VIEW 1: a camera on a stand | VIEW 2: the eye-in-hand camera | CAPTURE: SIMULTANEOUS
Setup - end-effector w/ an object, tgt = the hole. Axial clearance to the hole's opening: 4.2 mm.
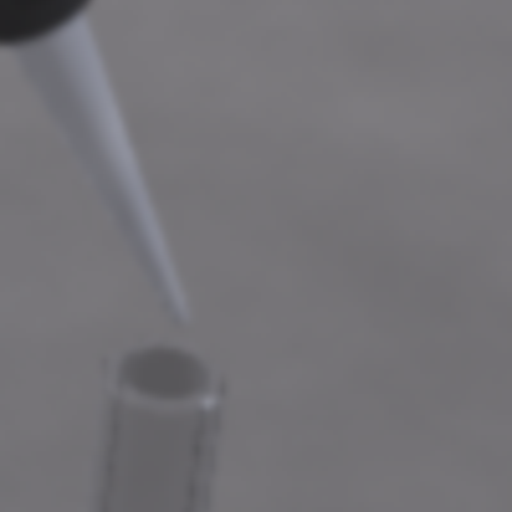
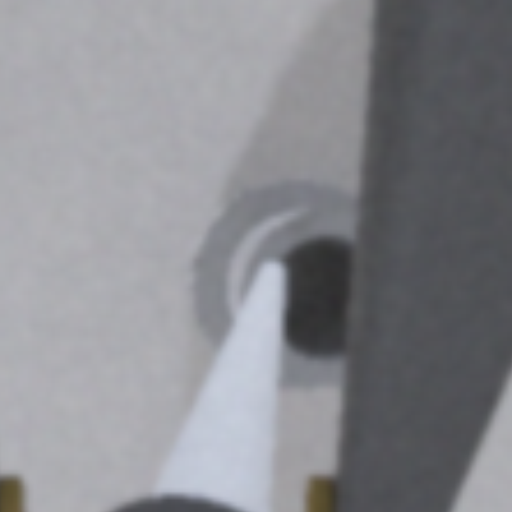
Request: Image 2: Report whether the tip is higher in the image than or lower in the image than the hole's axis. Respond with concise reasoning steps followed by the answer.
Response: Tip at [272, 272], hole at [329, 298]
Gap along the axis ≈ 4.2 mm
Pushed straight in, it lands at [270, 271]
Its miss has a component of 27.0 px toward the top of the picture
Scale that way ≈ 12.2 px/mm
Offset = 27.0 / 12.2 = 2.2 mm
So: higher

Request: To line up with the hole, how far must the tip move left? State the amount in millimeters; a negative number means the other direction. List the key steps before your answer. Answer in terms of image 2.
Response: Tip at [272, 272], hole at [329, 298]
Gap along the axis ≈ 4.2 mm
Pushed straight in, it lands at [270, 271]
Its miss has a component of 59.5 px left
Scale that way ≈ 12.01 px/mm
Offset = 59.5 / 12.01 = 5.0 mm
So: -5.0

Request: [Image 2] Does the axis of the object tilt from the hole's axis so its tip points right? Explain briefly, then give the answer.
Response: Tip at [272, 272]
30 mm back along its center line: [219, 474]
If it were straight, that would be at [291, 280]
The difference has a component of 69.0 px left
At about 14.31 px/mm, that's 69.0 / 14.31 = 4.8 mm
Its tail end leans asin(4.8 / 30) = 9° that way, so its tip points right
So: yes

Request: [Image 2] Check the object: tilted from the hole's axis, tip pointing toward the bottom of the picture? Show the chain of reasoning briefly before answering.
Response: Tip at [272, 272]
30 mm back along its center line: [219, 474]
If it were straight, that would be at [291, 280]
The difference has a component of 197.3 px toward the bottom of the picture
At about 14.41 px/mm, that's 197.3 / 14.41 = 13.7 mm
Its tail end leans asin(13.7 / 30) = 27° that way, so its tip points toward the top of the picture
So: no
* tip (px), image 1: [181, 320]
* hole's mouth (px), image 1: [164, 372]
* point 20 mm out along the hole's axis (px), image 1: [181, 234]
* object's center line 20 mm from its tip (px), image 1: [116, 181]
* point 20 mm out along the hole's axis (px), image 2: [347, 306]
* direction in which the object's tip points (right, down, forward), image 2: [0.16, -0.62, 0.77]
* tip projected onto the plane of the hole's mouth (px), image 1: [177, 348]

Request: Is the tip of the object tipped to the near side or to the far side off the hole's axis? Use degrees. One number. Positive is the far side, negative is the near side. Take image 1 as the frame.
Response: -5

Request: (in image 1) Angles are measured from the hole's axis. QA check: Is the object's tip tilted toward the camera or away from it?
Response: The tip is tilted 5° toward the camera.
